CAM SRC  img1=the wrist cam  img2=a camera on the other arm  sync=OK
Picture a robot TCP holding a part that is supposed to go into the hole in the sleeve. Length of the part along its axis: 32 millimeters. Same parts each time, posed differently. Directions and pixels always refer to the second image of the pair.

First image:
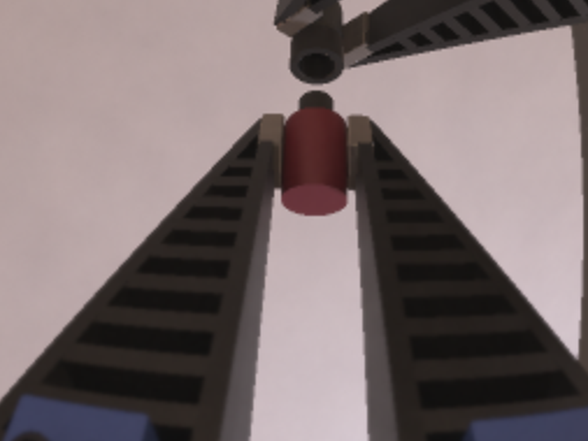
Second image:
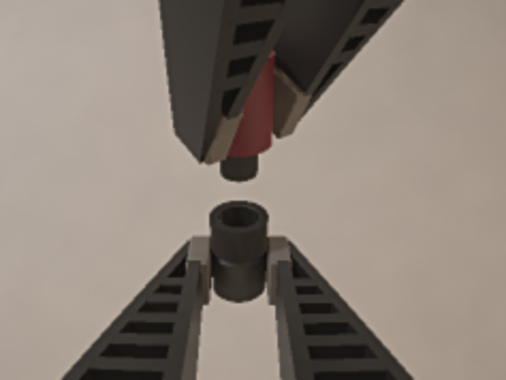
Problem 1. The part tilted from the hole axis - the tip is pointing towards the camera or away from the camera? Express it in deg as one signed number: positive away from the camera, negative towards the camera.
0

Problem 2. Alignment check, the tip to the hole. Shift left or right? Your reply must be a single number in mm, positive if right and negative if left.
0.0

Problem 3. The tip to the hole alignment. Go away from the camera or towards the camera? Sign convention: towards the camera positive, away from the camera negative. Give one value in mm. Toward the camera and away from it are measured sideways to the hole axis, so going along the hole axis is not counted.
0.0
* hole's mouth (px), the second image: [238, 215]
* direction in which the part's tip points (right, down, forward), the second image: [0.01, 0.79, 0.61]
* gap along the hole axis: 13.1 mm

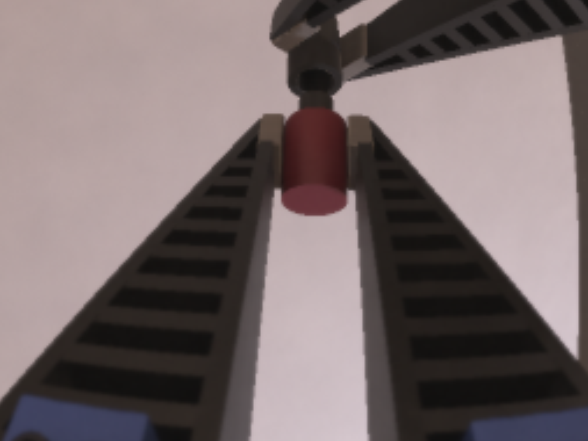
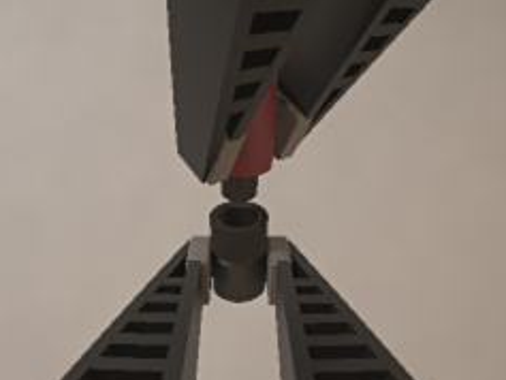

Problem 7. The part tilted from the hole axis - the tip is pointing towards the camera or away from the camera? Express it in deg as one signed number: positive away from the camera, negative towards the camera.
-2

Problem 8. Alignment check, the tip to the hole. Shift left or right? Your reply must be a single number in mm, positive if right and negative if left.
0.0

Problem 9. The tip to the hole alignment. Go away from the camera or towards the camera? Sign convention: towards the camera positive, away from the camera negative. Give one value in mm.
-0.1
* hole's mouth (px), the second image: [238, 215]
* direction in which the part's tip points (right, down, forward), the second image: [-0.02, 0.81, 0.58]
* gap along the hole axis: 7.1 mm

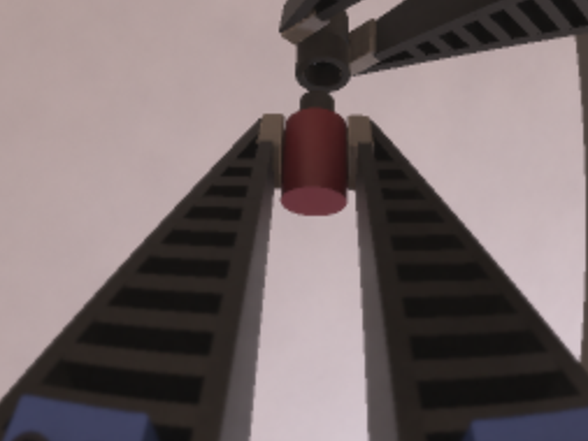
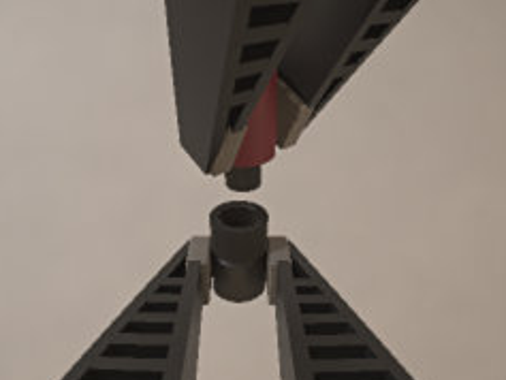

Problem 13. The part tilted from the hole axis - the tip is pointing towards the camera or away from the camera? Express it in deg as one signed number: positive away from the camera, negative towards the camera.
-2

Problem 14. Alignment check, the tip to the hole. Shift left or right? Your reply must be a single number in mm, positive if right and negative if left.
-1.1

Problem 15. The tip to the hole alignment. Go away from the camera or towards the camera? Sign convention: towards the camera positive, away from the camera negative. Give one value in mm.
1.1
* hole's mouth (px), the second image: [238, 215]
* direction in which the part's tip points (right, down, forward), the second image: [0.02, 0.81, 0.58]
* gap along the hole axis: 9.3 mm
